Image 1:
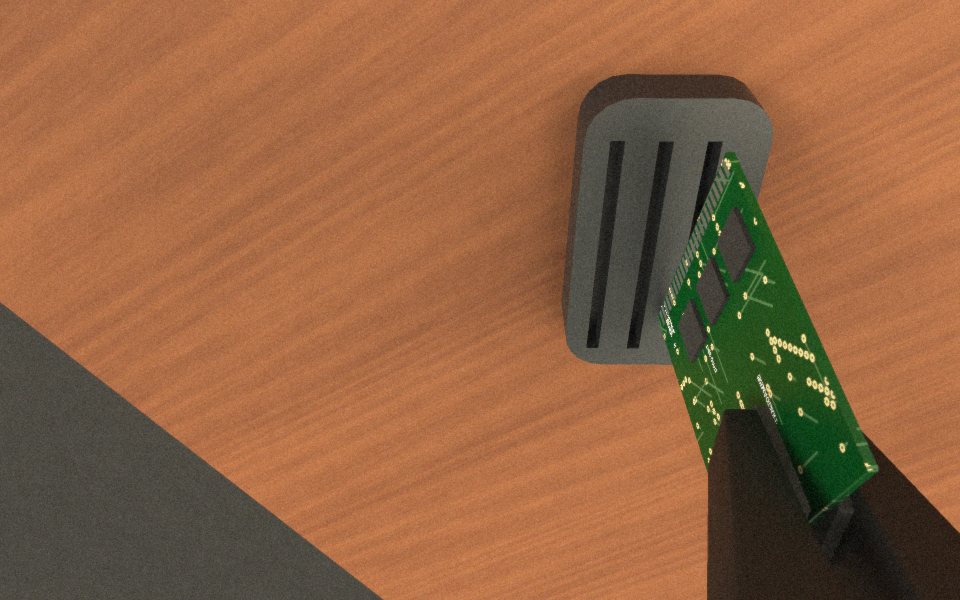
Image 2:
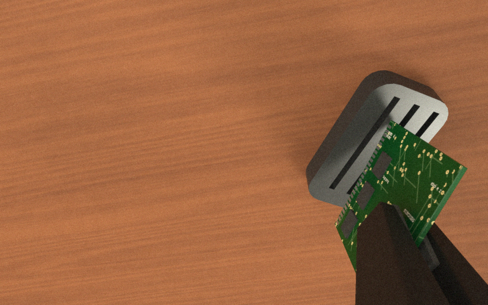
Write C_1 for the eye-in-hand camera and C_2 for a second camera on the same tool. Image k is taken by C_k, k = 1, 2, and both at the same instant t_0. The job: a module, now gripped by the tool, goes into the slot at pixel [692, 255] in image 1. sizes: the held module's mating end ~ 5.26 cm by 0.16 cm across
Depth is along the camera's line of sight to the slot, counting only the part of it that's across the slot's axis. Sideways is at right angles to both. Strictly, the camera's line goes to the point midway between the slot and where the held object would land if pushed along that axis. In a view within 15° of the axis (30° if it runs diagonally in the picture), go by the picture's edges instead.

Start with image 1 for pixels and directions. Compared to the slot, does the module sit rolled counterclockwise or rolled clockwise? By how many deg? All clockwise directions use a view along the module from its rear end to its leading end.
1 deg clockwise

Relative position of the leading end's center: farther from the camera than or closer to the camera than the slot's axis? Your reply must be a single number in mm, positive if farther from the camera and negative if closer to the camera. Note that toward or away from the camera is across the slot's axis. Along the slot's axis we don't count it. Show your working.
Image 1: leading end at (690, 244), slot at (692, 255)
Image 2: leading end at (363, 174), slot at (361, 147)
Let g be the gap along the axis, d the offset away from image 1's camera, and s the offset to the right in image 1
s ≈ 0.4 mm
In image 1 it looks -2.1 mm out along the axis: 0.6 g + 0.8 d = -2.1
In image 2 it looks 11.6 mm out along the axis: 0.64 g - 0.71 d - 0.29 s = 11.6
Solving: g = 8.4 mm, d = -8.9 mm
Final answer: -8.9

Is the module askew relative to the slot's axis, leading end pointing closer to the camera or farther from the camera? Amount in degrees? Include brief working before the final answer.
If it were straight, the module would be seen about 36° from end-on
It's seen about 56° from end-on
Its rear end leans 56 - 36 = 20° farther from the camera, so its leading end points closer to the camera
Final answer: 20 deg closer
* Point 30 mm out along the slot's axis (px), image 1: (726, 344)
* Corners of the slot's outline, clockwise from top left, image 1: (708, 141), (722, 141), (679, 348), (666, 348)
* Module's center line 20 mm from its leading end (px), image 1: (721, 327)
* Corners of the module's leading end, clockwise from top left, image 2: (390, 121), (393, 122), (338, 223), (335, 222)
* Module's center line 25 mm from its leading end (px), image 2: (380, 197)
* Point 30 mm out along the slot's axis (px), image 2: (380, 193)
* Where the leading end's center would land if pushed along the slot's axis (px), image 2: (358, 162)
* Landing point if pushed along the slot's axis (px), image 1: (681, 223)
